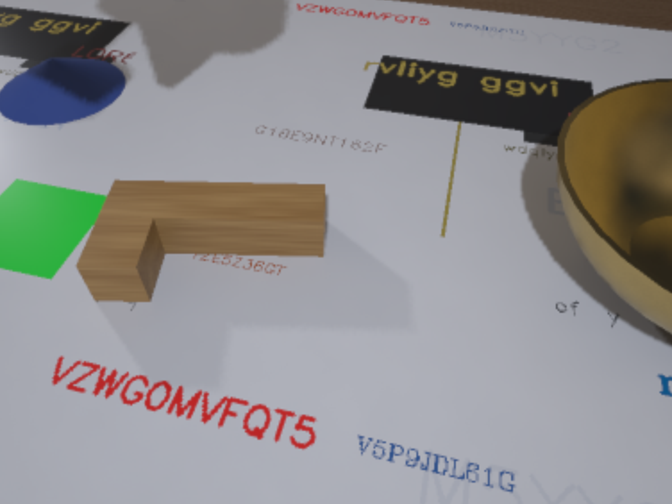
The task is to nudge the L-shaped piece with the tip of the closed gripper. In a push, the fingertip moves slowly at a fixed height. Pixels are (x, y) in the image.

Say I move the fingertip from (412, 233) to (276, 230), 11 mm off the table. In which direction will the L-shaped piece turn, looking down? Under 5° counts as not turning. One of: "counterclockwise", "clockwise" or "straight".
straight
